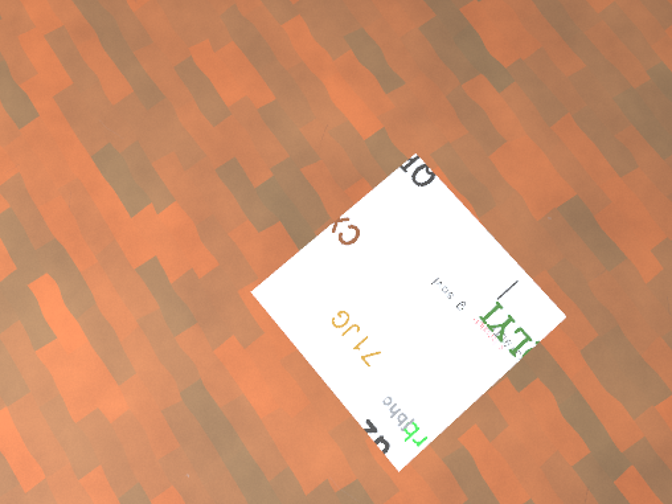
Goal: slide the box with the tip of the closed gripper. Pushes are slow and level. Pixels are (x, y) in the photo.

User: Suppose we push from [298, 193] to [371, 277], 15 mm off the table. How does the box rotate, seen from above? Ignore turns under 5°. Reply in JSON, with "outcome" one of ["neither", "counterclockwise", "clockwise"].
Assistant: {"outcome": "neither"}
